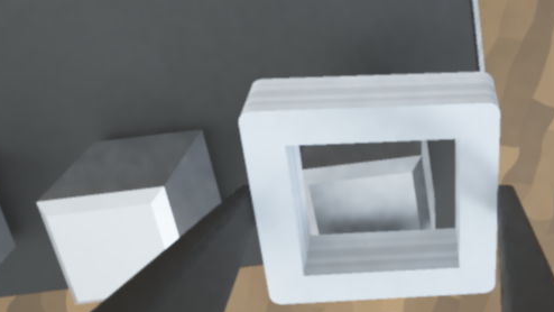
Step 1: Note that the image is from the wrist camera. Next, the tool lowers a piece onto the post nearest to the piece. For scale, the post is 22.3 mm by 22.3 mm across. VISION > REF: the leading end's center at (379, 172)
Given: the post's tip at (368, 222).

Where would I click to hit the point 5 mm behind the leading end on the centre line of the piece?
(378, 191)
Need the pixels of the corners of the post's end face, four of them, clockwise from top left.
(308, 184), (411, 172), (424, 258), (326, 270)
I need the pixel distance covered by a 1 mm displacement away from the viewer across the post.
4.8
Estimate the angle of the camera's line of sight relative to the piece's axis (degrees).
36.1°
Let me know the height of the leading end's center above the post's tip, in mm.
4.1 mm
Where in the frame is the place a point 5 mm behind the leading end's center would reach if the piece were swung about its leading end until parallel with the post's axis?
(378, 187)
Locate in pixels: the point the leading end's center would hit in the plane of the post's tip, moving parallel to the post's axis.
(381, 161)
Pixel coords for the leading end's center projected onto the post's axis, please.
(366, 235)
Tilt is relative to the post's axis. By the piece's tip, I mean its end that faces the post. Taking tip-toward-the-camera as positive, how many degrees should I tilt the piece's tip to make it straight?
-7.0 degrees
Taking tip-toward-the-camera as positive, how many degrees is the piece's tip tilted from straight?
7.0 degrees
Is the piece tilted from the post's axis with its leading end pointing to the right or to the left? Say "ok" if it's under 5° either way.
ok
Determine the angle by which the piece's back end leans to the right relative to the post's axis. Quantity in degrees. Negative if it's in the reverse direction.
+1.9
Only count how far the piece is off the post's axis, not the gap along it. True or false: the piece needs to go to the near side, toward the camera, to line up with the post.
False
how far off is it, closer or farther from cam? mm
closer, 12.6 mm
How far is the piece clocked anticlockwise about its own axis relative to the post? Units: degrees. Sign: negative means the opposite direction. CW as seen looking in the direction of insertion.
-5.6
